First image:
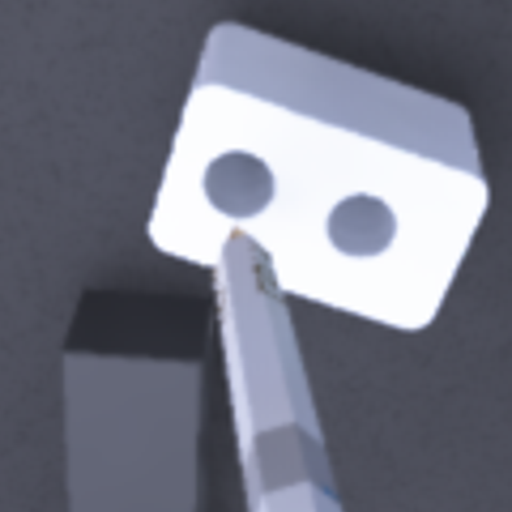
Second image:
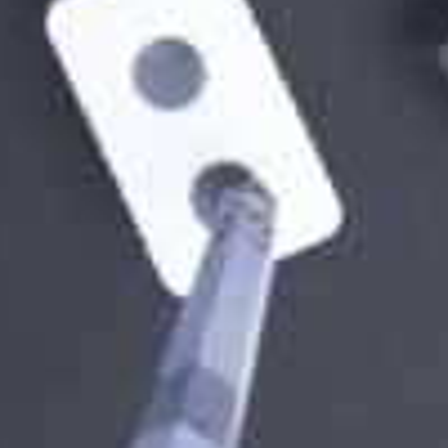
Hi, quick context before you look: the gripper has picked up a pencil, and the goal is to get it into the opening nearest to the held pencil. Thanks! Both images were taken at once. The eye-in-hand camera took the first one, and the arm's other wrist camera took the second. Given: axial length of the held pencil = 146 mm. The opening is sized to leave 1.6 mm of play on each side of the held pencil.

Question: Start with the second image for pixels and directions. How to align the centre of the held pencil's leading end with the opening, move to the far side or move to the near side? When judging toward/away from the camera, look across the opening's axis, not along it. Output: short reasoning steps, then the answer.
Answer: The second image: leading end at [260, 177], opening at [227, 199]
The first image: leading end at [235, 225], opening at [238, 185]
Let g be the gap along the axis, d the offset away from the second image's camera, and s the offset to the right in the second image
s ≈ 6.7 mm
In the second image it looks -2.8 mm out along the axis: 0.34 g + 0.94 d - 0.04 s = -2.8
In the first image it looks 7.4 mm out along the axis: 0.41 g - 0.32 d + 0.85 s = 7.4
Solving: g = 1.6 mm, d = -3.3 mm
=> Far side
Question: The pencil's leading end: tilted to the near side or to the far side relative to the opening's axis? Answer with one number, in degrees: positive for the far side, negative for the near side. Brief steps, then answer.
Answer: Leading end at [260, 177]
50 mm back along its center line: [231, 282]
If it were straight, that would be at [294, 297]
The difference has a component of 24.7 px to the near side
At about 7.16 px/mm, that's 24.7 / 7.16 = 3.4 mm
Its tail end leans asin(3.4 / 50) = 4° that way, so its leading end points to the far side
=> +4
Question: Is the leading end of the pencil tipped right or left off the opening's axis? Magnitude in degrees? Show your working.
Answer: Leading end at [260, 177]
50 mm back along its center line: [231, 282]
If it were straight, that would be at [294, 297]
The difference has a component of 57.3 px left
At about 7.0 px/mm, that's 57.3 / 7.0 = 8.2 mm
Its tail end leans asin(8.2 / 50) = 9° that way, so its leading end points right
=> 9° right
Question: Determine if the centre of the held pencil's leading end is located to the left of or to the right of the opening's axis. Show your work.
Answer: Leading end at [260, 177], opening at [227, 199]
Gap along the axis ≈ 1.5 mm
Pushed straight in, it lands at [259, 174]
Its miss has a component of 36.9 px right
Scale that way ≈ 5.49 px/mm
Offset = 36.9 / 5.49 = 6.7 mm
=> Right
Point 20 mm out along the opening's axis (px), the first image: [230, 233]
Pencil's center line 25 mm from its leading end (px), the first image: [245, 274]
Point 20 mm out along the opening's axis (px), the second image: [236, 242]
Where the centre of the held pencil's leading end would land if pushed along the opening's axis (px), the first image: [235, 221]
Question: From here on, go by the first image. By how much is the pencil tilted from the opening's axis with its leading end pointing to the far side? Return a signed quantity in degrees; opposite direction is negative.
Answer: +7
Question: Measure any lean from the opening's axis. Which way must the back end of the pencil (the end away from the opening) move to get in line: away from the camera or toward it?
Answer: Away from the camera
